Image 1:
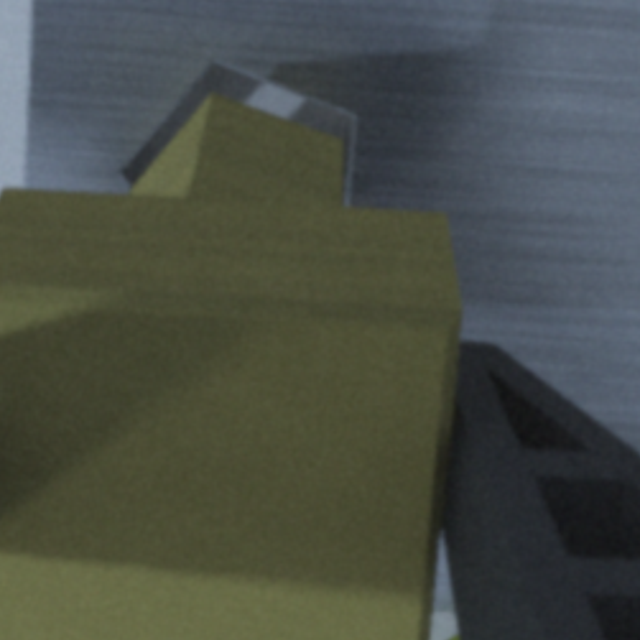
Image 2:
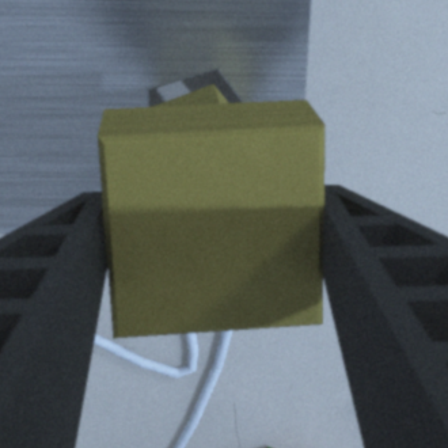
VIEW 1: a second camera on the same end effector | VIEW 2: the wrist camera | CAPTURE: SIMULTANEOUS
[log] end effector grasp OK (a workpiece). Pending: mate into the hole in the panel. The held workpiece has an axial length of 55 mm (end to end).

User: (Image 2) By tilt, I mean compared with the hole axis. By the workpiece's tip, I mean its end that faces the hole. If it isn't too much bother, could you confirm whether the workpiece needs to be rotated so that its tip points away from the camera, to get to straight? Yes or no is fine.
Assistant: No

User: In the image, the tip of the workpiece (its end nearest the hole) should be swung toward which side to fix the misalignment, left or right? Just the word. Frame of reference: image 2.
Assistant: right

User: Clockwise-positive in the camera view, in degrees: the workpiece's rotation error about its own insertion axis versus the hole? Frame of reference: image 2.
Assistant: -2°

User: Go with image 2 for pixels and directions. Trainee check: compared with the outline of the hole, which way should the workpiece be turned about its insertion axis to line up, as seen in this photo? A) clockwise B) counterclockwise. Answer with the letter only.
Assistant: A
